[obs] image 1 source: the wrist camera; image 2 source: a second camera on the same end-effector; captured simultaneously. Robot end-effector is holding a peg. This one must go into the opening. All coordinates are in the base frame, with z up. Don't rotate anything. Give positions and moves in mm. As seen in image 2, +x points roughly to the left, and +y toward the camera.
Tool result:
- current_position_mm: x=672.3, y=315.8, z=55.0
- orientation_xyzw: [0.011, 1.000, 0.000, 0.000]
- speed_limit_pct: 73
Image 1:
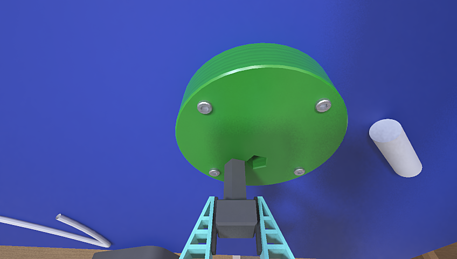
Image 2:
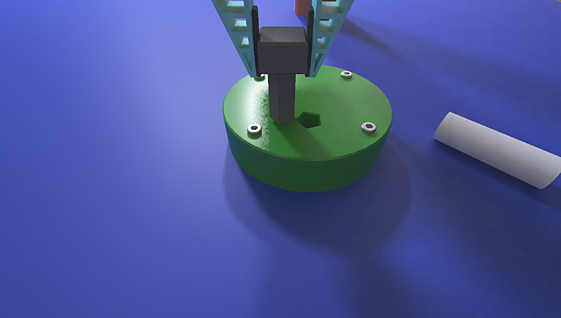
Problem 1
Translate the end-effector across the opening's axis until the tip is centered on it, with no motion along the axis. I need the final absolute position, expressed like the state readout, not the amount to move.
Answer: x=659.5, y=316.2, z=55.0

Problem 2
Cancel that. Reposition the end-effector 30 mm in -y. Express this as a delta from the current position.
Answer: x=0.0, y=-30.0, z=0.0
